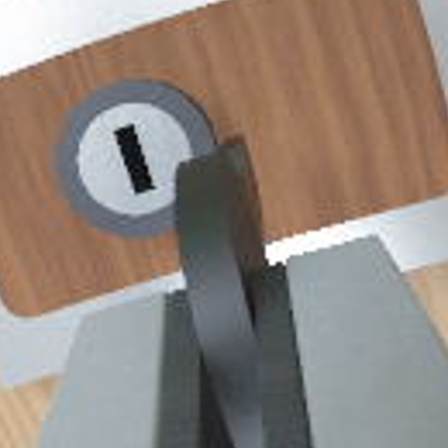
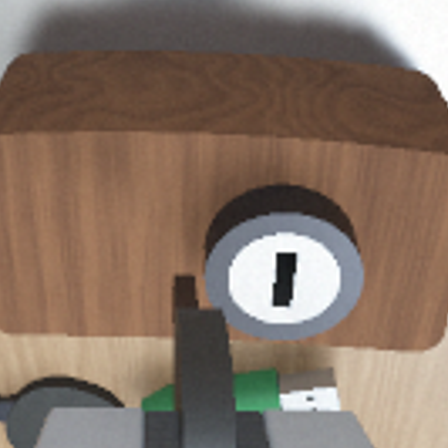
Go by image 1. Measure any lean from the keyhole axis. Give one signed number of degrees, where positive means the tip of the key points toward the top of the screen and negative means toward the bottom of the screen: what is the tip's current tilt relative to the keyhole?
16.2
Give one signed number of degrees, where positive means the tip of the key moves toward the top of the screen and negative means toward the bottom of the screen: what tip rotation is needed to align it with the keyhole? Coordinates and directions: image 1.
-16.2
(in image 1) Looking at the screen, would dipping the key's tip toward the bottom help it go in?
Yes
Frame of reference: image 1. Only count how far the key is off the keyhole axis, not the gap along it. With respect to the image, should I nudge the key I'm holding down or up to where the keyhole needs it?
down
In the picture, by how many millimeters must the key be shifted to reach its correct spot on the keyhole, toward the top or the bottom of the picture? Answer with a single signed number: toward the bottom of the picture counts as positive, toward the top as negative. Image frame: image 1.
+2 mm
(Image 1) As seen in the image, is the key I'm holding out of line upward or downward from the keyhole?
upward
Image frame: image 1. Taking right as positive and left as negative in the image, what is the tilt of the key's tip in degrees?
-1.9°
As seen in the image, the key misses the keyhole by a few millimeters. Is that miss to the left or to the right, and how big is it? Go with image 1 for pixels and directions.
To the right, 13 mm
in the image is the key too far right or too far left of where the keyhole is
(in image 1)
too far right
